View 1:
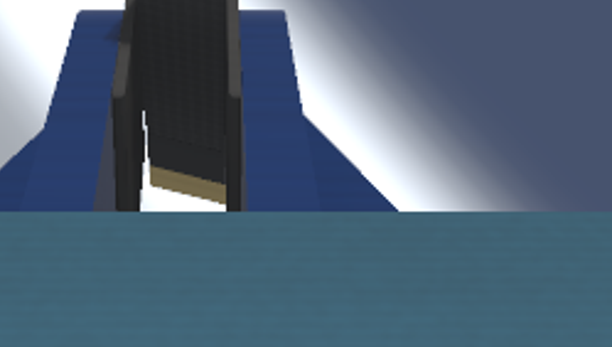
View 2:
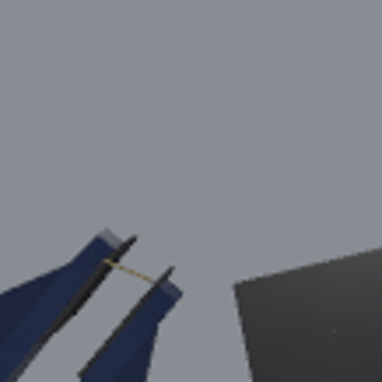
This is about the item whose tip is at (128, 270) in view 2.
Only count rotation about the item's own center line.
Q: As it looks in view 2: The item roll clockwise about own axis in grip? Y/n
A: No
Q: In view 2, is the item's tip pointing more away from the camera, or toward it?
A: Toward
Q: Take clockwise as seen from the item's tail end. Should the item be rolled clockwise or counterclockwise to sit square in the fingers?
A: Counterclockwise
